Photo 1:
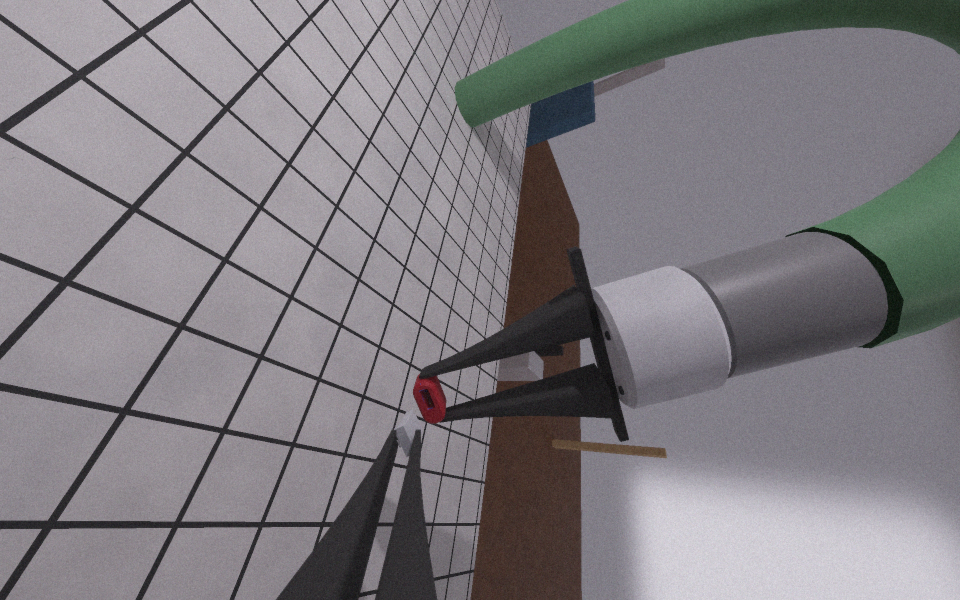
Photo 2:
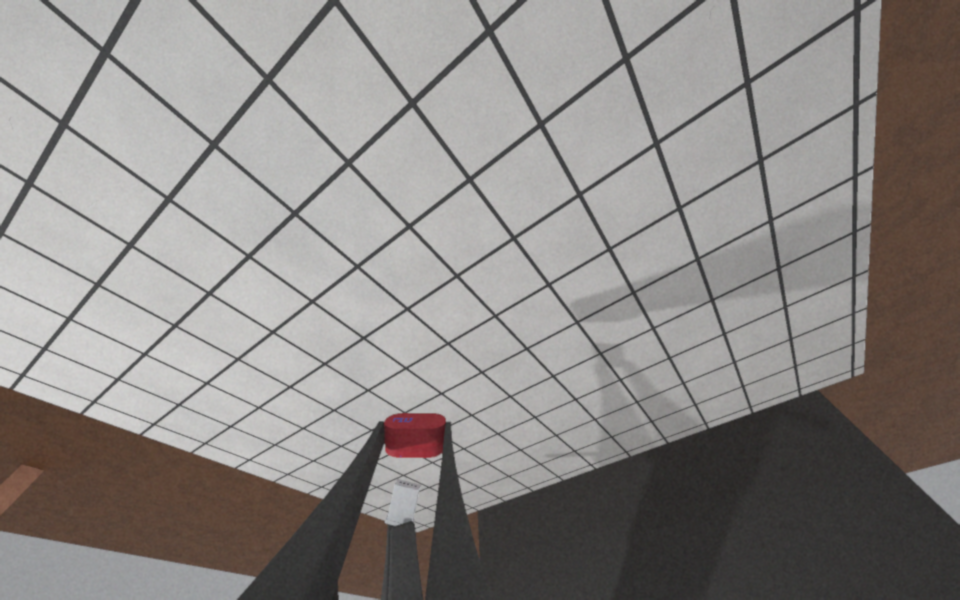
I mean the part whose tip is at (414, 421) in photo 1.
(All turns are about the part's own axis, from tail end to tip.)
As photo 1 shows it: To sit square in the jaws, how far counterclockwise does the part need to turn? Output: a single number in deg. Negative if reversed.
-26

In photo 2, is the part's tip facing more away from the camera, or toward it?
toward
